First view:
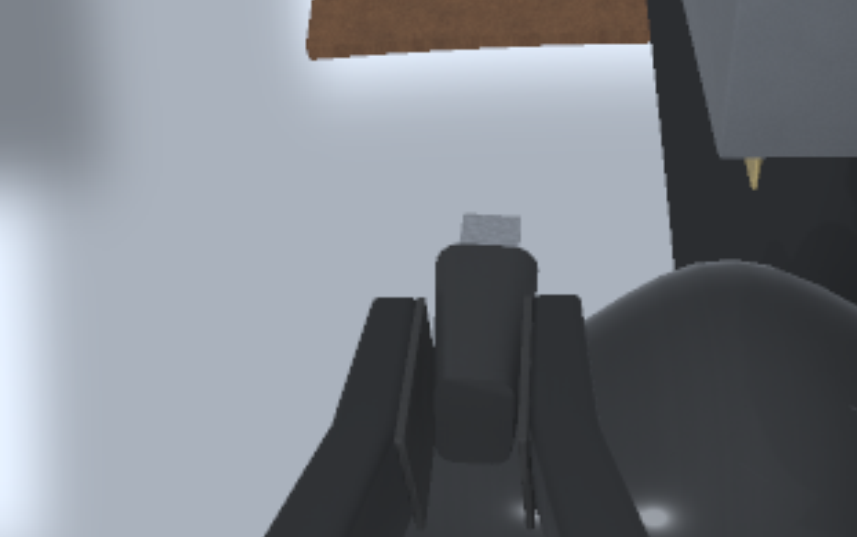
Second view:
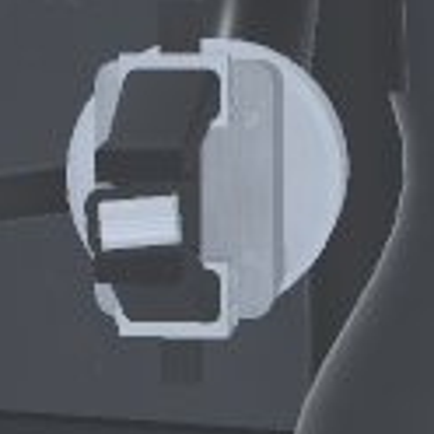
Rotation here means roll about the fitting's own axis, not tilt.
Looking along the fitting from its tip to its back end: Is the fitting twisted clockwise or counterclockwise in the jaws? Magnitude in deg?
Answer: counterclockwise, 6 degrees

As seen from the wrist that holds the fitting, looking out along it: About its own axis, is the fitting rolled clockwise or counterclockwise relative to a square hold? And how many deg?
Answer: clockwise, 6 degrees

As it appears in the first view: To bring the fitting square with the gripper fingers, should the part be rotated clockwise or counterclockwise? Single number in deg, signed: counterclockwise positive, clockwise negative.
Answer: 6
